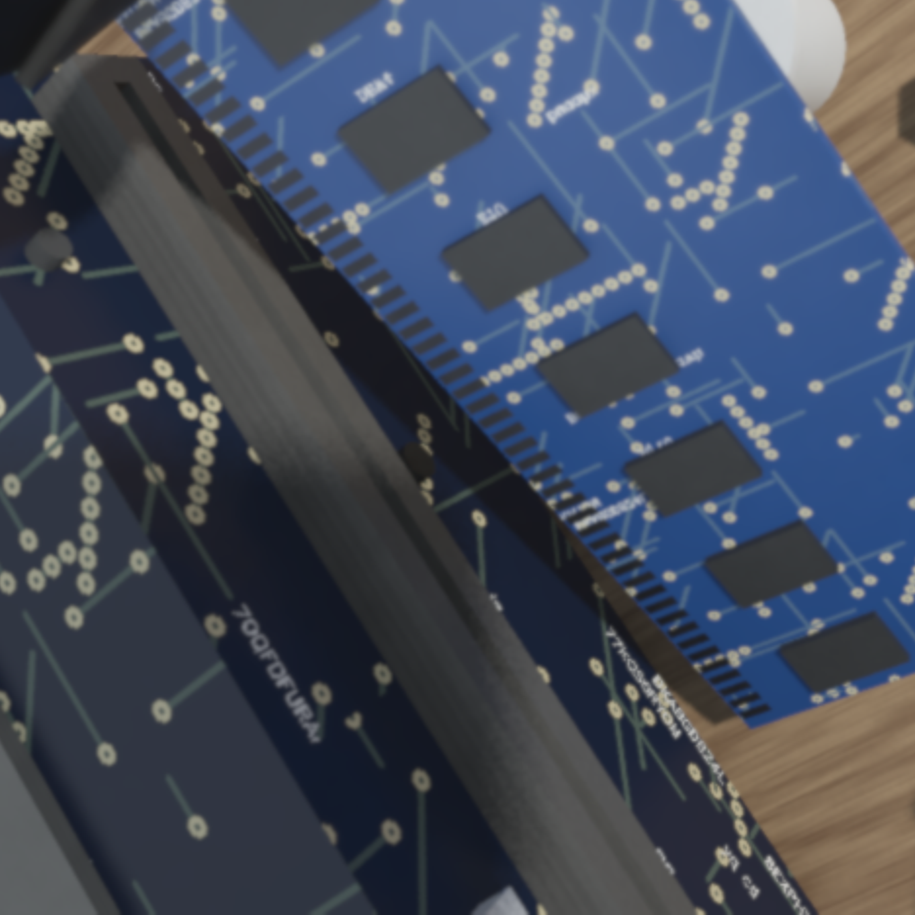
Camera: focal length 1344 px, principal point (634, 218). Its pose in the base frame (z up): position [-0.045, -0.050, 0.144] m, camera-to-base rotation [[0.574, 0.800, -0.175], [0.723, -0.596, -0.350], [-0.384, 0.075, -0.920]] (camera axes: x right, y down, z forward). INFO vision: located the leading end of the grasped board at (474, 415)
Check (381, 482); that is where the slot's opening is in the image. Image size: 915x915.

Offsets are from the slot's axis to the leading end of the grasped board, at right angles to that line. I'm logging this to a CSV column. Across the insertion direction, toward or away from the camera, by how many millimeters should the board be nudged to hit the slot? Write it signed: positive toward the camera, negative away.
2.8
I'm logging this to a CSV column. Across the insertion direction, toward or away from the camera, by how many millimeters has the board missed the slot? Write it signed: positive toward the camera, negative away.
-2.8
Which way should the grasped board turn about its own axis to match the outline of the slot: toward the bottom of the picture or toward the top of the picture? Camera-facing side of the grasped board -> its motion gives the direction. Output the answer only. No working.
Up
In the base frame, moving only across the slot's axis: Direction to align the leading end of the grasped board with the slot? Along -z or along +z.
+z
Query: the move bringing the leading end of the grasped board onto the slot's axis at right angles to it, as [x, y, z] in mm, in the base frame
[-0.1, 0.0, 2.9]
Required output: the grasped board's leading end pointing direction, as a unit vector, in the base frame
[-0.19, -0.98, -0.01]
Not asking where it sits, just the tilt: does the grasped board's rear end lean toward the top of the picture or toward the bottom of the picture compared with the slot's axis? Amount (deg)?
Down, 10.5 deg
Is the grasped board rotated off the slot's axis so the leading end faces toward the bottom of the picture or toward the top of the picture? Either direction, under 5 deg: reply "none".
Up
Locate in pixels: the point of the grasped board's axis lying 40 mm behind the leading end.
(838, 235)
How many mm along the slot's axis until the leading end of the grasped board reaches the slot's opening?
10.9 mm
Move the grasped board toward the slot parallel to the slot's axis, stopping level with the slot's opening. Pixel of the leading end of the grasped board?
(398, 475)
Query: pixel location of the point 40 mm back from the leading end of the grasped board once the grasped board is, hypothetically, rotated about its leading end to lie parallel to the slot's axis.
(793, 160)
